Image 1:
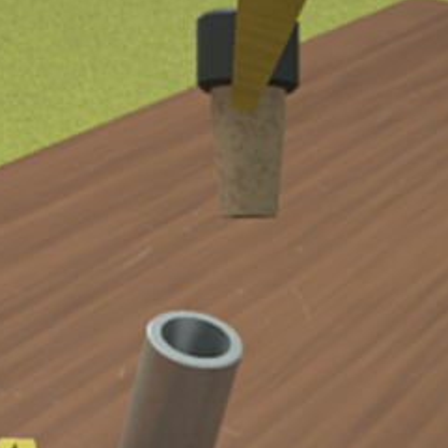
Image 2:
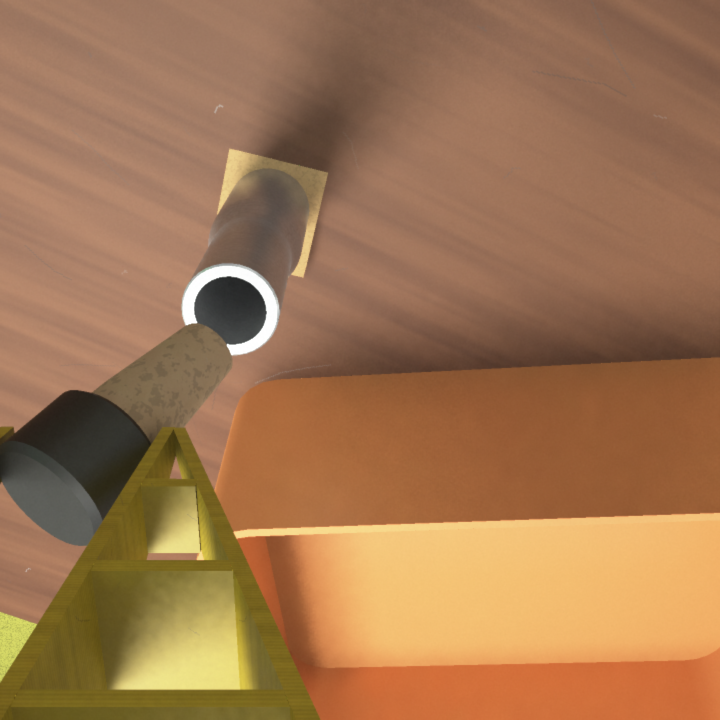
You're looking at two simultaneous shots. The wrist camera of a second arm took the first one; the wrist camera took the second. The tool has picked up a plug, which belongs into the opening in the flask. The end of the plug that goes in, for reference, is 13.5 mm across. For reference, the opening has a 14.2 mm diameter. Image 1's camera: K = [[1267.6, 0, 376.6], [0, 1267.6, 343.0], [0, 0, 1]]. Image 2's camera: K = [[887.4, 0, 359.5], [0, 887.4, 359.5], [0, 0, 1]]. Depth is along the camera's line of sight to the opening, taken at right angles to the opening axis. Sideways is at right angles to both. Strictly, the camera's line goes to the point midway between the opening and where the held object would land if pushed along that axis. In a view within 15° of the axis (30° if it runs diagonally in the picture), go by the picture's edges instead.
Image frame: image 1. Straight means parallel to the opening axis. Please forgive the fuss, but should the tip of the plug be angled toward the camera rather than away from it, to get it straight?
No
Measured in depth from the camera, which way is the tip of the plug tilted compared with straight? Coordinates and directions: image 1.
Toward the camera
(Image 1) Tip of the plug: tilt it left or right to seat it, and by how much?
Left by 16°
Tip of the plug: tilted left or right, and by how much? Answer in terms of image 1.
Right by 16°
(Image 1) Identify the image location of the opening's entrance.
(196, 337)
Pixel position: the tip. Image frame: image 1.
(249, 216)
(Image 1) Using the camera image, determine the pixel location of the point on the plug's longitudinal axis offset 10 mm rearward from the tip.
(248, 162)
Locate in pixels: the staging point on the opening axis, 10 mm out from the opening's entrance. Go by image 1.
(207, 294)
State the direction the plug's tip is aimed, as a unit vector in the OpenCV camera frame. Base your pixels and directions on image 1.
[0.00, 1.00, 0.04]
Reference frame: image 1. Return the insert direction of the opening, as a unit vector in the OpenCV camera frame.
[-0.29, 0.81, 0.51]
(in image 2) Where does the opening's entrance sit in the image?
(230, 311)
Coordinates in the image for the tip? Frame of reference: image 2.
(206, 349)
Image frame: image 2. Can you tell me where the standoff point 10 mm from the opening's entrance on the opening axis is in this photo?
(223, 329)
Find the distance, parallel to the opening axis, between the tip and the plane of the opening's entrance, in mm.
28.6 mm
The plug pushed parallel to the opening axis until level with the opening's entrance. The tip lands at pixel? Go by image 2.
(229, 292)
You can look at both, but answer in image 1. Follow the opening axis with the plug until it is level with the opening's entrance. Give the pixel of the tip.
(214, 342)
